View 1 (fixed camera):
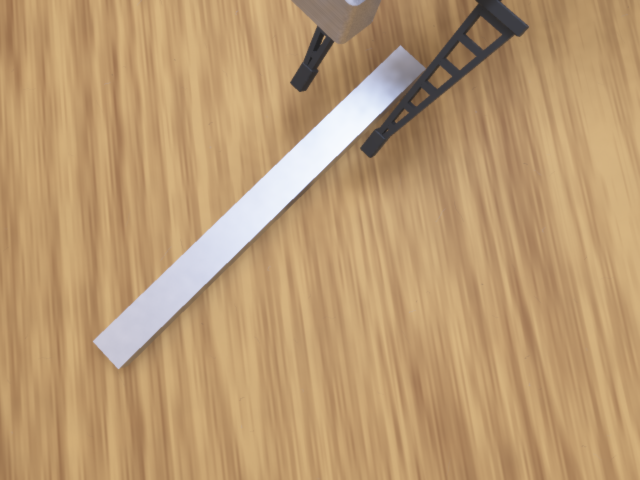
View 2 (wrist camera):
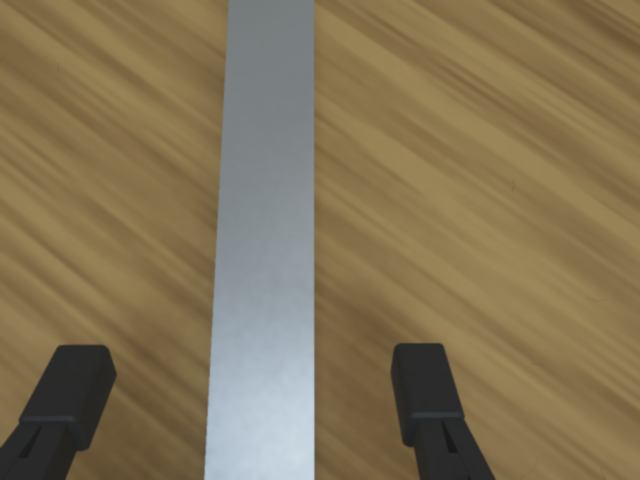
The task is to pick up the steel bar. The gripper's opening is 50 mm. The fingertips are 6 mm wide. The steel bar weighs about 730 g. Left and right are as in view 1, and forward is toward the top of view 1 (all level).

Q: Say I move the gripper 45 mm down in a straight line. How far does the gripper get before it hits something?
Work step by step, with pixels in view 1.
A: Path of the gripper's tip: (332, 119) to (330, 144)
Height above the table: 41 mm to -4 mm
After 39 mm, a finger hits the table at (361, 165).
Answer: About 39 mm
